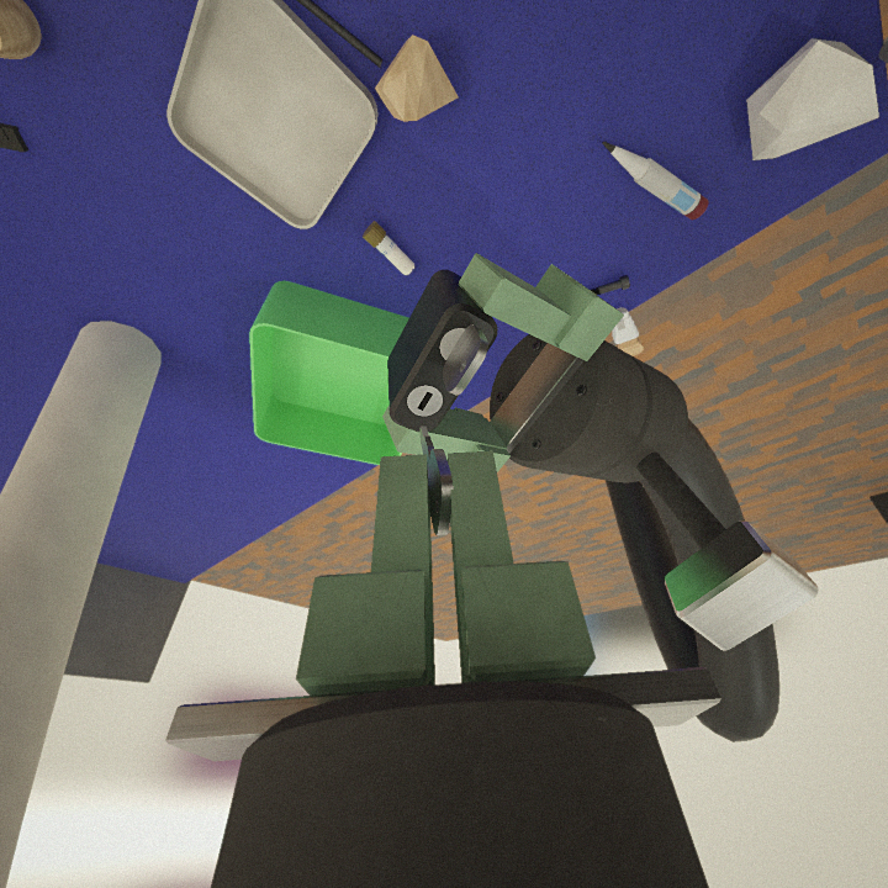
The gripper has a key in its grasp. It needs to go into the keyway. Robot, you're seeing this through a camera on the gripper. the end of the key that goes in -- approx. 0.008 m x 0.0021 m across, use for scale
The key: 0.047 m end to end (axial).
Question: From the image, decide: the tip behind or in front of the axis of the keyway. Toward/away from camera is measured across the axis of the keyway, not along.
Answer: behind
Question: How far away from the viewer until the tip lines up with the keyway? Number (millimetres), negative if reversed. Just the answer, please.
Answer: -3.2
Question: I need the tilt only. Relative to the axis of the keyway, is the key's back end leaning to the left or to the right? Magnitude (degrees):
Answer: right, 3 deg
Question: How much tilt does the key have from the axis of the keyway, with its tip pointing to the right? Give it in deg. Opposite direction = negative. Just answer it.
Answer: -3
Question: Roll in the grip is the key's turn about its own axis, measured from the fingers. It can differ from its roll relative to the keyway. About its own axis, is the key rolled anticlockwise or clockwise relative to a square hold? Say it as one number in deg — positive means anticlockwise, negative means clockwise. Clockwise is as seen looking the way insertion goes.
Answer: -7
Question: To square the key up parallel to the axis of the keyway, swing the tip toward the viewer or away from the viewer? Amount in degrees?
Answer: toward, 3 deg
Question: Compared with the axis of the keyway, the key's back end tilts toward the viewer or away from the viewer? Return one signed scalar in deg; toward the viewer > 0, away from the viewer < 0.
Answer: 3
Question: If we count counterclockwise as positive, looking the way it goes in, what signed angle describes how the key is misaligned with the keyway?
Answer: 24°
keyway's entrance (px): (425, 401)
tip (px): (422, 428)
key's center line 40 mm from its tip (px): (441, 500)
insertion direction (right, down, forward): [-0.14, -0.59, 0.79]
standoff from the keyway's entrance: 13.8 mm
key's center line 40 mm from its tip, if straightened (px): (434, 507)
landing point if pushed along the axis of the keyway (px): (419, 408)
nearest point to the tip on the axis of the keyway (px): (428, 420)
